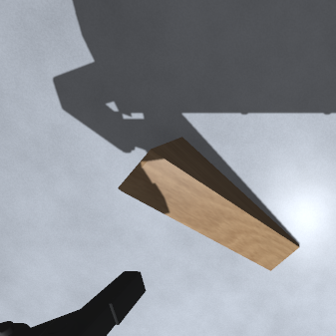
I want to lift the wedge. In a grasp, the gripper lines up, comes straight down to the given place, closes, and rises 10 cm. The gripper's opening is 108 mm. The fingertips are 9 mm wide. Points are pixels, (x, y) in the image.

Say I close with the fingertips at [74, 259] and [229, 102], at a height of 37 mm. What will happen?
The fingers miss it, and close on air.
